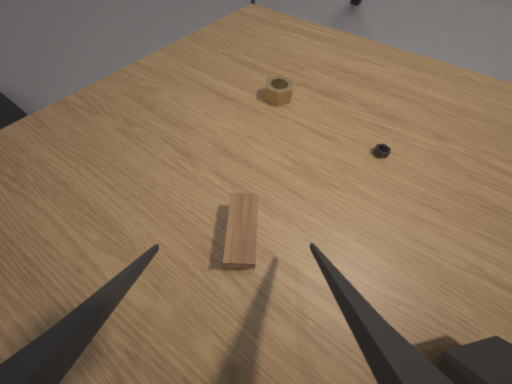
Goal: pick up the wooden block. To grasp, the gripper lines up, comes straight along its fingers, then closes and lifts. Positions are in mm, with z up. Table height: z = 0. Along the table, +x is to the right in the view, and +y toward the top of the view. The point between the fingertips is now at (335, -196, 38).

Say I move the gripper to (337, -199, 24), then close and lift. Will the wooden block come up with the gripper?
Yes

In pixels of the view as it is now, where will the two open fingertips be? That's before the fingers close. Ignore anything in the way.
(169, 254) and (308, 253)

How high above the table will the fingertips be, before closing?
24 mm
